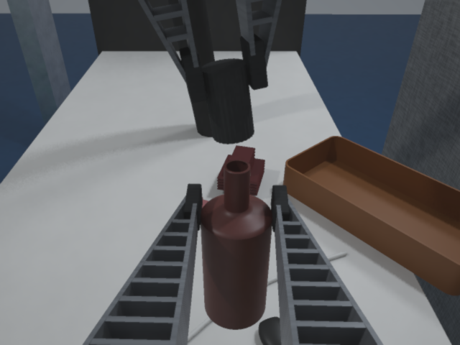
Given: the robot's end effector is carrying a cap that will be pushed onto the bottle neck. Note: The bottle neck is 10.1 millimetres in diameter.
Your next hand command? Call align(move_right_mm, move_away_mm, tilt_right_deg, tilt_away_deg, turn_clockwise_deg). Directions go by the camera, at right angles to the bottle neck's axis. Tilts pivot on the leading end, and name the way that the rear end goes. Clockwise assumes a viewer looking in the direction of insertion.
align(1.6, -7.2, 8, 0, 0)
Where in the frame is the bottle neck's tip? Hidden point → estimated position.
(237, 166)
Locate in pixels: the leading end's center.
(233, 134)
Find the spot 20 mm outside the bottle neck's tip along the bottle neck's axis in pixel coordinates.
(238, 117)
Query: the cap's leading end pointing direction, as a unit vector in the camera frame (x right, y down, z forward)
[0.14, 0.84, 0.53]
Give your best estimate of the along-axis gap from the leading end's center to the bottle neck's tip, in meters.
0.0099
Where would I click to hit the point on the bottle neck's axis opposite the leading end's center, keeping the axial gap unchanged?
(237, 143)
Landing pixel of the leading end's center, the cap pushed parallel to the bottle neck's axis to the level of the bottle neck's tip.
(233, 156)
